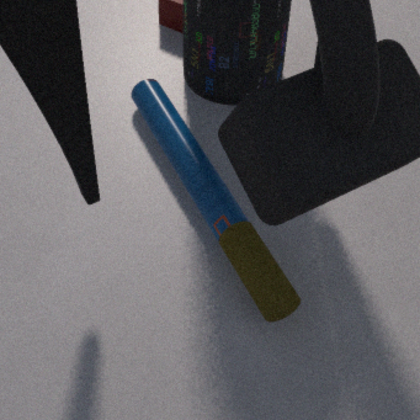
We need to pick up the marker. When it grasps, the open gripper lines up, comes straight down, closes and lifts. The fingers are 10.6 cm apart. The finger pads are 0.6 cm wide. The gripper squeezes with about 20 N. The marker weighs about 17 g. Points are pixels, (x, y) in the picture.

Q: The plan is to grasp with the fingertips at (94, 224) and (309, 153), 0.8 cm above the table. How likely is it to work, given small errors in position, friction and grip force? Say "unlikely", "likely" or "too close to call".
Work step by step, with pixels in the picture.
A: Way in: clear.
The fingers overlap it by 0.8 cm from their tips.
Width at the pads: 1.5 cm
Once gripped, the pads press on it head-on.
Weight: about 17 g
Center of mass: (205, 186), 0.0 cm horizontally from the middle of where it's gripped
The pads can hold that.
Answer: likely
